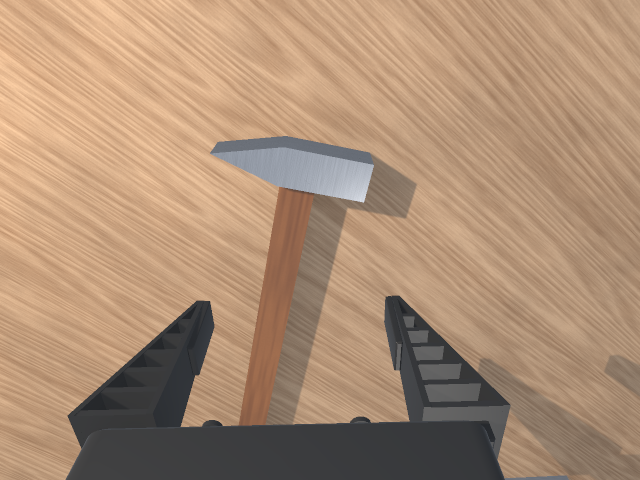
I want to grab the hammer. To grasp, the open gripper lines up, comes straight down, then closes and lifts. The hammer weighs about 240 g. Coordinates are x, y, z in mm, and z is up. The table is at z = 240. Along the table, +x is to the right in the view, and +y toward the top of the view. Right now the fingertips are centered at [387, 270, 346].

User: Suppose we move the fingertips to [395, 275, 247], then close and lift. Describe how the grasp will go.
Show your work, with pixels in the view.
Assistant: Open fingertips: [264, 194] and [376, 191]
Their height above the table: 7 mm
Way in: clear.
The fingers overlap it by 13 mm from their tips.
Width at the pads: 47 mm
Once gripped, the pads press on it about 15° from head-on.
Weight: about 240 g
Center of mass: [300, 194], 12 mm horizontally from the middle of where it's gripped
The pads can hold that.
Answer: It's held firmly, and lifts cleanly.

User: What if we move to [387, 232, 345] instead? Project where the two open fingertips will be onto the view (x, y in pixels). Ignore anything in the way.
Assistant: [223, 390] and [377, 386]

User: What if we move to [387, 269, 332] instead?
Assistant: [220, 294] and [379, 289]

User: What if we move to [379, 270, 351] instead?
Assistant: [185, 323] and [362, 318]

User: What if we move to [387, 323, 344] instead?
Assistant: [193, 171] and [396, 165]
